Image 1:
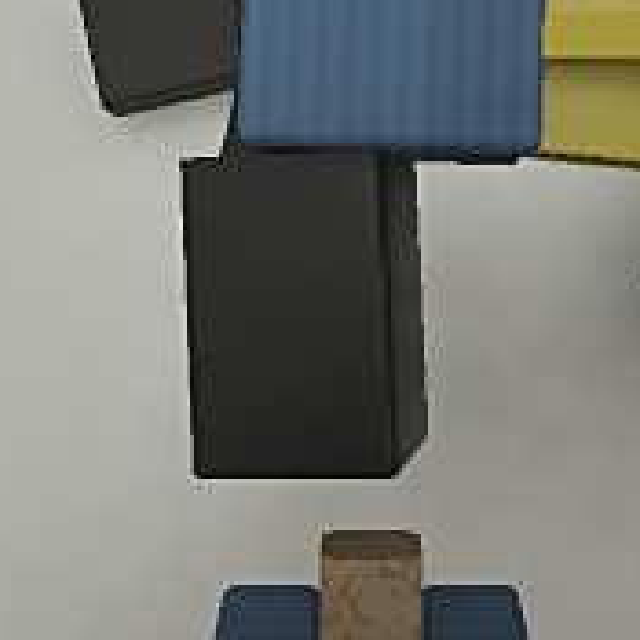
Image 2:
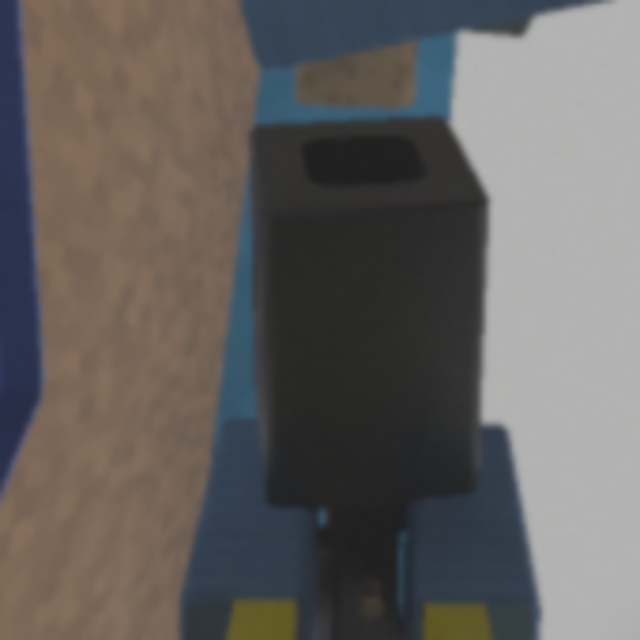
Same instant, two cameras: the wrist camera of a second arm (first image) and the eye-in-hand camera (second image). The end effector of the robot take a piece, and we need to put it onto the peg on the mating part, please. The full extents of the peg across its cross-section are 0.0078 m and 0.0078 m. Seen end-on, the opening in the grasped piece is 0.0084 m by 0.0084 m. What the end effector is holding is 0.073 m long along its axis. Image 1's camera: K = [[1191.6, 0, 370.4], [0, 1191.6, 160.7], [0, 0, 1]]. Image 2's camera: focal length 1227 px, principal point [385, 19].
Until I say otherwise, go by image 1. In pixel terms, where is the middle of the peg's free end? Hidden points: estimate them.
[370, 544]

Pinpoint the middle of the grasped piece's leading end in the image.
[317, 456]

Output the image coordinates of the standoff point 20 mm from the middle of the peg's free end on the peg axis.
[370, 287]

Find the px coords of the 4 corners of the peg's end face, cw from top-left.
[322, 530], [418, 530], [423, 558], [318, 558]

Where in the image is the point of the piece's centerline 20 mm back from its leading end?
[306, 201]

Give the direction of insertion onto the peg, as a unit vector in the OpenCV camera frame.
[0.00, 1.00, -0.04]

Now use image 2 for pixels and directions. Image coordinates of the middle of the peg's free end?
[357, 87]

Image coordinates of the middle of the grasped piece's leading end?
[362, 159]

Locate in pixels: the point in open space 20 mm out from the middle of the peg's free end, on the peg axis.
[353, 353]

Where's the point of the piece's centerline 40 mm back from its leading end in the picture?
[359, 607]

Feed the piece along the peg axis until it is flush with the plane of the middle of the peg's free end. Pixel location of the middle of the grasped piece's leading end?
[364, 69]

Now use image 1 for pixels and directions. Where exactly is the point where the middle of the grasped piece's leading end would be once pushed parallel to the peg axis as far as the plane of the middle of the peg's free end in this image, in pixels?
[317, 544]

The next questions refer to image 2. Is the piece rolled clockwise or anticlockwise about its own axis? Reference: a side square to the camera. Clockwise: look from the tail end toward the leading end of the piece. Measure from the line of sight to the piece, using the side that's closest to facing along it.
clockwise

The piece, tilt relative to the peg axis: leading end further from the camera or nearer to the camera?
nearer

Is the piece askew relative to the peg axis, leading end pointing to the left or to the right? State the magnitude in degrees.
0°

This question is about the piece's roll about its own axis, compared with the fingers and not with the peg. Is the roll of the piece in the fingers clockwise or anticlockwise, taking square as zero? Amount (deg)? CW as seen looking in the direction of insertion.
clockwise, 9°

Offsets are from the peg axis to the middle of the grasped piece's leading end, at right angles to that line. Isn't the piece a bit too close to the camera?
No

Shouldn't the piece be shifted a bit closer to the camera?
Yes

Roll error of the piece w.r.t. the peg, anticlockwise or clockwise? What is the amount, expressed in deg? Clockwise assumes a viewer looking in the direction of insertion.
clockwise, 12°

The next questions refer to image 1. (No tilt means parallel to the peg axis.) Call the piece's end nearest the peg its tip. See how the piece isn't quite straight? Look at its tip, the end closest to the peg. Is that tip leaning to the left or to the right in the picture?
Right

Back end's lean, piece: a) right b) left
b
